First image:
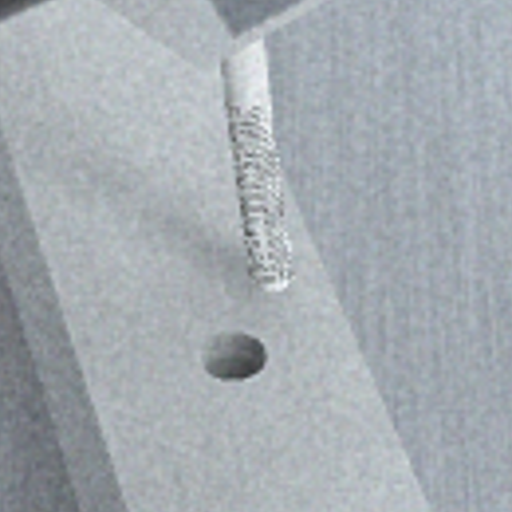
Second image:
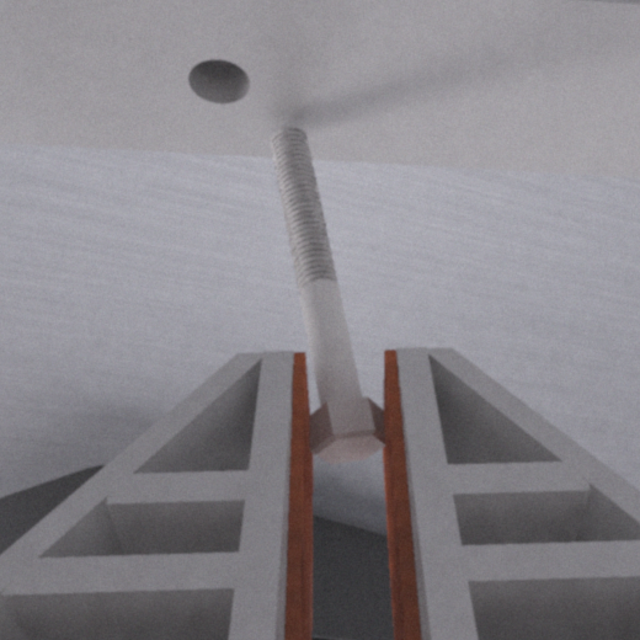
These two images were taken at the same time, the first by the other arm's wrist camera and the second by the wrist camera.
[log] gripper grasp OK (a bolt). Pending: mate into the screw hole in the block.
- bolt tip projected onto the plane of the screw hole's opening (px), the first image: (271, 292)
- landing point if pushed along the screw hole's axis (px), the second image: (288, 124)
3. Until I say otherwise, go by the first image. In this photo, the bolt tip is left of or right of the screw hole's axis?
right
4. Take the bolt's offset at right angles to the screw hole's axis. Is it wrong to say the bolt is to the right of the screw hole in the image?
No
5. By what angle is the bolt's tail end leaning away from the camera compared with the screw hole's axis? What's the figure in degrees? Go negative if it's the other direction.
+7
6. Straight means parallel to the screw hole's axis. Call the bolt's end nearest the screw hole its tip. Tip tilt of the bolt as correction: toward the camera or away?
As correction, the tip should be tilted 7° away from the camera.
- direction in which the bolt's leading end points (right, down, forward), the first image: [0.02, 0.76, 0.65]
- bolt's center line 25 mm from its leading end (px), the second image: (345, 423)
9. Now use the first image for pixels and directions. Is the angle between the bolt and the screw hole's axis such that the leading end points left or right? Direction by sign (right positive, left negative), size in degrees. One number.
+6
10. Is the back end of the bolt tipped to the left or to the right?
left
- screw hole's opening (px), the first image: (232, 356)
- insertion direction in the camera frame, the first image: [-0.11, 0.68, 0.73]
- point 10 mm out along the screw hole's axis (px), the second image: (214, 195)
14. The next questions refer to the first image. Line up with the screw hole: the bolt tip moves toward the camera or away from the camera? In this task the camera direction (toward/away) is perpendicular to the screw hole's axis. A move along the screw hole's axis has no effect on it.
toward
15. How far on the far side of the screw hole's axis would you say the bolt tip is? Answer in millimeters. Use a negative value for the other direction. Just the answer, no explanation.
+6.2
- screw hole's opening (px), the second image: (219, 82)
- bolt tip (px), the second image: (288, 137)
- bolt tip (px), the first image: (271, 278)
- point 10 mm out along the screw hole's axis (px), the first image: (231, 245)
